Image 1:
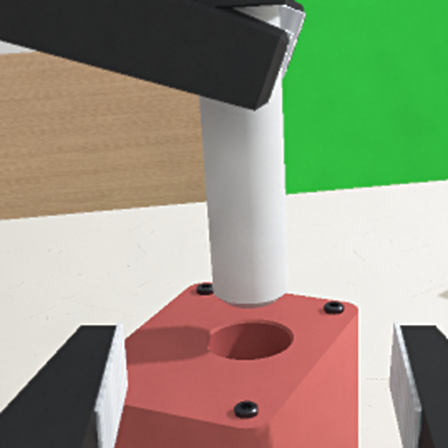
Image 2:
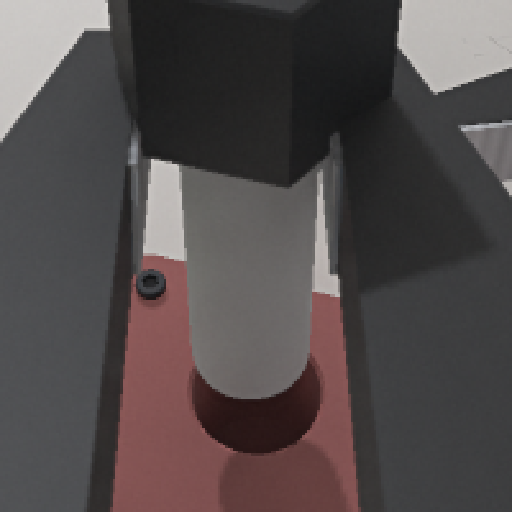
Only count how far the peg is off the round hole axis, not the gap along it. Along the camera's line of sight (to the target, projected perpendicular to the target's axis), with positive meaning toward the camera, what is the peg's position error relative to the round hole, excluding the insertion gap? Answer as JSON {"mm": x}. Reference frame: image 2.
{"mm": -0.8}
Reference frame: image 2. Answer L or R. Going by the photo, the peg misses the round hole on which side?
L
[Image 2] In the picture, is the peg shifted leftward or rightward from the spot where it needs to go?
It's shifted leftward.
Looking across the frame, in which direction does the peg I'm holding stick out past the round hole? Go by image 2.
To the left.
